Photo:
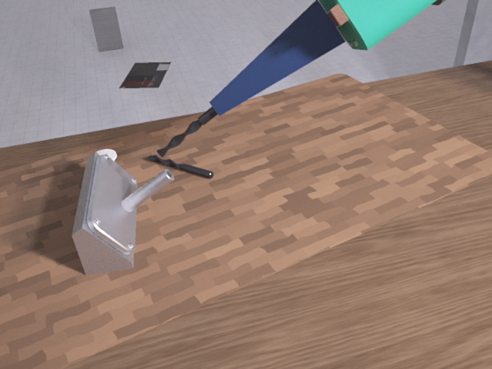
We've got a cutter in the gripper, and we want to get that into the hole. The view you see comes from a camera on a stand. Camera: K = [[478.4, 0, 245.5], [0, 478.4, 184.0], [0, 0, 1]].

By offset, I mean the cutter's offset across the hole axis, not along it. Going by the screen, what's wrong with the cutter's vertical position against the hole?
It's high
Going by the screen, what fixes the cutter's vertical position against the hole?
Bring it lower
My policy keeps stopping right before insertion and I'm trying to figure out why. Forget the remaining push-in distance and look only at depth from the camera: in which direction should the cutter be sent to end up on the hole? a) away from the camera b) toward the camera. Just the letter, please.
a
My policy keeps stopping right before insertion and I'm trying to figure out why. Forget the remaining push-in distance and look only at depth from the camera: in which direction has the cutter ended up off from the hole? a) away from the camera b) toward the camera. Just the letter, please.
b
